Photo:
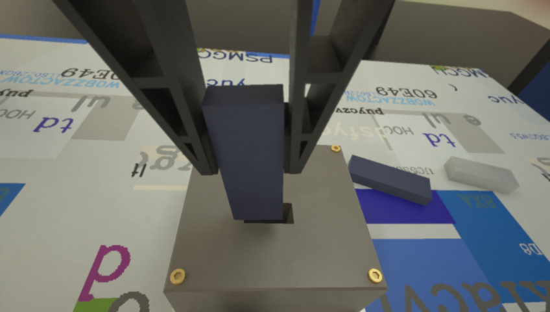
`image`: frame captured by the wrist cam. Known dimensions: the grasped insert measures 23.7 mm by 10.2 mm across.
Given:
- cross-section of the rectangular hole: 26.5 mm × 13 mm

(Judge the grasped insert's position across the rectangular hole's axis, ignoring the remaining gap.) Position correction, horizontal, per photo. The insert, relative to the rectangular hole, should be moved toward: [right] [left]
Right
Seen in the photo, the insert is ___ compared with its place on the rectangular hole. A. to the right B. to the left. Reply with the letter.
B
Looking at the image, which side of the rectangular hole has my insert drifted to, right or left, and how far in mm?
Left, 5.4 mm
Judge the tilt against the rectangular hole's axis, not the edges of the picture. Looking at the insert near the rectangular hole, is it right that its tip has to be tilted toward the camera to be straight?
Yes
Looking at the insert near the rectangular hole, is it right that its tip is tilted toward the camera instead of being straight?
No
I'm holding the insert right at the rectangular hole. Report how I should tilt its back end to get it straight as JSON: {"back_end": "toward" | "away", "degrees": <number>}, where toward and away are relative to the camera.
{"back_end": "away", "degrees": 3.5}
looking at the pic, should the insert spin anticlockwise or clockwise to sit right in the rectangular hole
anticlockwise
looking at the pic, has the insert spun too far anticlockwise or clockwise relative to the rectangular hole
clockwise
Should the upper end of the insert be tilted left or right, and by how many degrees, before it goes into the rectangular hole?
Right, 7.0 degrees
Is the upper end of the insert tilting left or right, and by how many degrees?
Left, 7.0 degrees
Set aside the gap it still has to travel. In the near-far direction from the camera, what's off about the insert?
It's too near the camera.
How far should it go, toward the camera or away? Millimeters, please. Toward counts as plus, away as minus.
-5.7 mm
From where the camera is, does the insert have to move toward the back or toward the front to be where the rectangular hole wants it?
back
